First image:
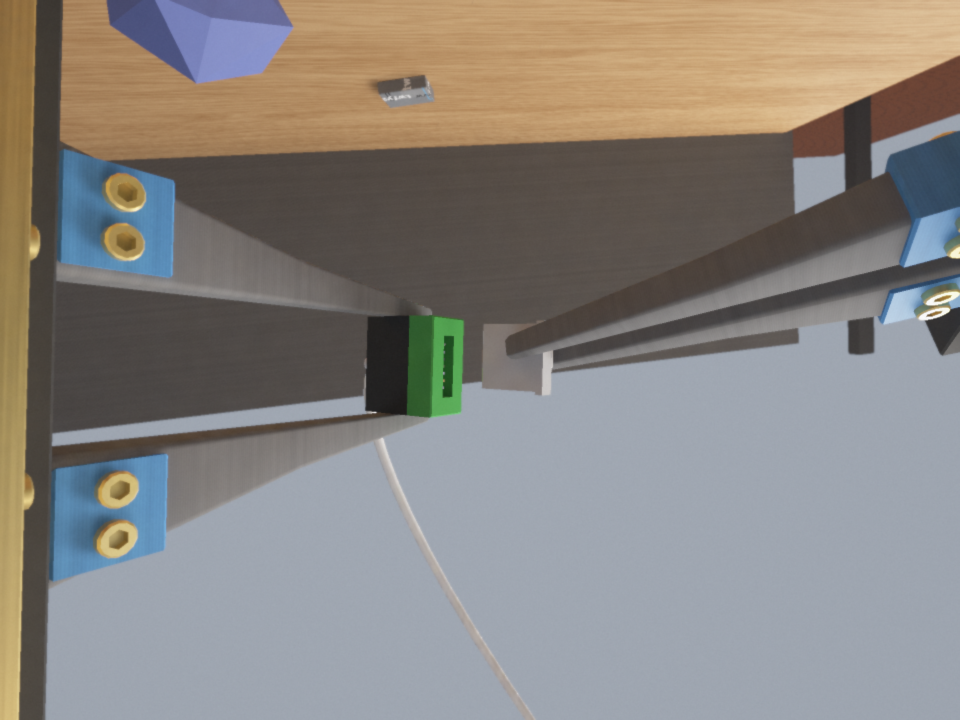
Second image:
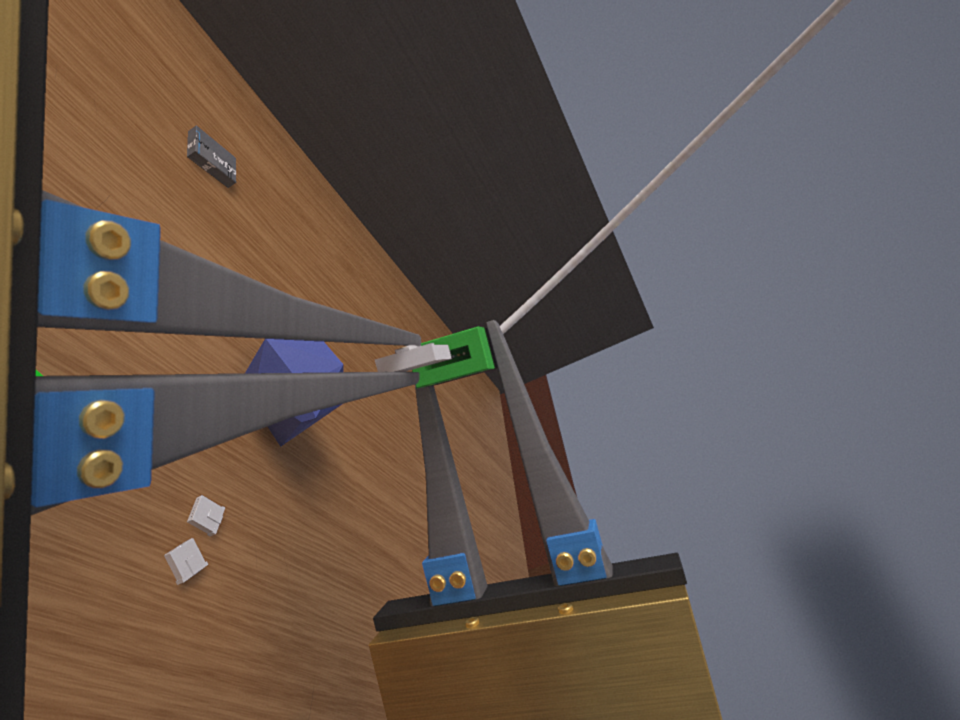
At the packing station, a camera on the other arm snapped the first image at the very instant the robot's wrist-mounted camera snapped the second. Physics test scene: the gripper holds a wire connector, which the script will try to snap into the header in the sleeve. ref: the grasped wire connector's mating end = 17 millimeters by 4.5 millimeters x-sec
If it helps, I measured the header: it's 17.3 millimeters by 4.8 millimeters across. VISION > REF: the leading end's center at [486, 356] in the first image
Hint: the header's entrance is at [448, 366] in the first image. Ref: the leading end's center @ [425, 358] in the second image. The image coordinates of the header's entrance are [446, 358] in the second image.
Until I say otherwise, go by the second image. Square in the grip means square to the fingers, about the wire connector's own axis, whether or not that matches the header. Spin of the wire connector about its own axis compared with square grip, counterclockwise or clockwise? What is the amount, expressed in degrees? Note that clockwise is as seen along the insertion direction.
18° counterclockwise
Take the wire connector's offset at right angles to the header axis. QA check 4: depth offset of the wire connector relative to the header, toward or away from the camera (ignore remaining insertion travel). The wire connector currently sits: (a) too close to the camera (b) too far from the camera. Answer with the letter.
b
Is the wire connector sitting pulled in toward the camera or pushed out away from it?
Pushed out away from the camera, 3 mm.
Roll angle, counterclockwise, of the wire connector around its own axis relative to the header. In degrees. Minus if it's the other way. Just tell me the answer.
0
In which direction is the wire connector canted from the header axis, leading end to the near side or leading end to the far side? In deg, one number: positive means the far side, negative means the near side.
0
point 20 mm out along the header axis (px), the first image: [511, 369]
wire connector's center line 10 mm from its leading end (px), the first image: [519, 357]
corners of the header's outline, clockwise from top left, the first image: [444, 335], [454, 335], [452, 397], [442, 397]
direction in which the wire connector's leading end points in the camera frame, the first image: [-0.85, -0.02, 0.53]
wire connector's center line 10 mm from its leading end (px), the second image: [414, 359]
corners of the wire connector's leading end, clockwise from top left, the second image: [400, 358], [448, 345], [451, 358], [404, 371]
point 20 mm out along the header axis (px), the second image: [426, 358]
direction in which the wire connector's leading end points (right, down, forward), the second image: [0.24, -0.02, 0.97]
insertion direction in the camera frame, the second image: [0.25, -0.01, 0.97]
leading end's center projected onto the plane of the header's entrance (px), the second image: [437, 358]
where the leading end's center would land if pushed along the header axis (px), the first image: [450, 355]
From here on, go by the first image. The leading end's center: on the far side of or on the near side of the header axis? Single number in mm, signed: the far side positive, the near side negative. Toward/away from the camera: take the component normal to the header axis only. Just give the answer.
1
